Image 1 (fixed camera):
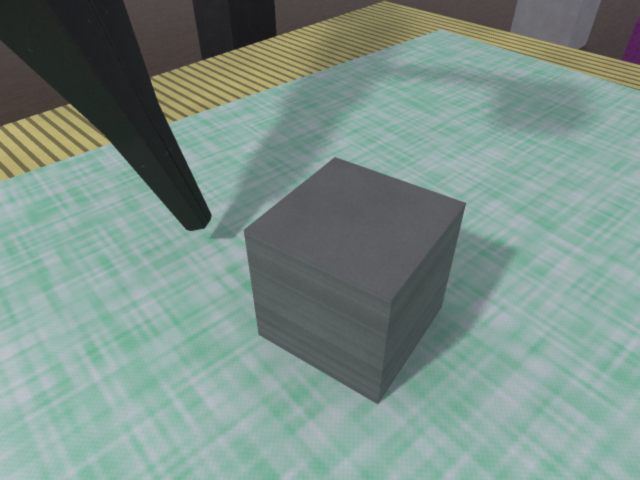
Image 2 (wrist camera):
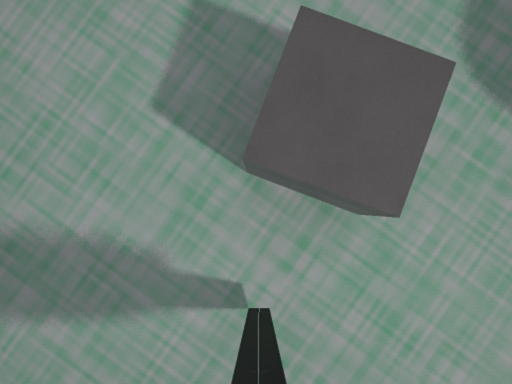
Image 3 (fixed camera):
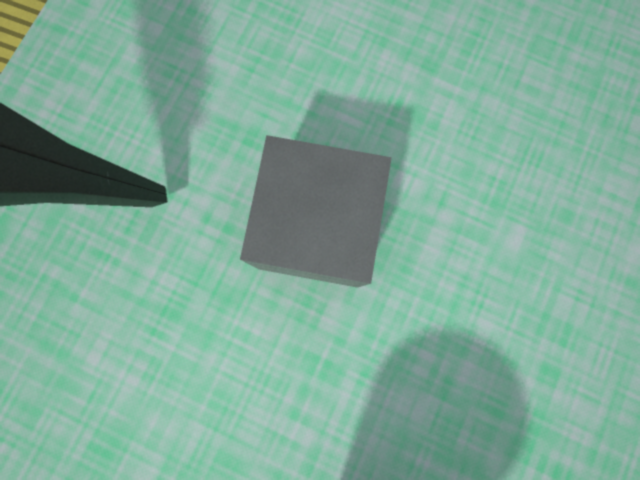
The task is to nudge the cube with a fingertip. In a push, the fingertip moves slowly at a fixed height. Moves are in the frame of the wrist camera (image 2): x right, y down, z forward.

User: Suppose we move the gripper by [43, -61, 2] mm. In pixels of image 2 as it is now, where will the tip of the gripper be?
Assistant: [363, 165]

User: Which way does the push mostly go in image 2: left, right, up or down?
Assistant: up

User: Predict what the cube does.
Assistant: It slides, and turns counterclockwise by about 30° (seen from above).
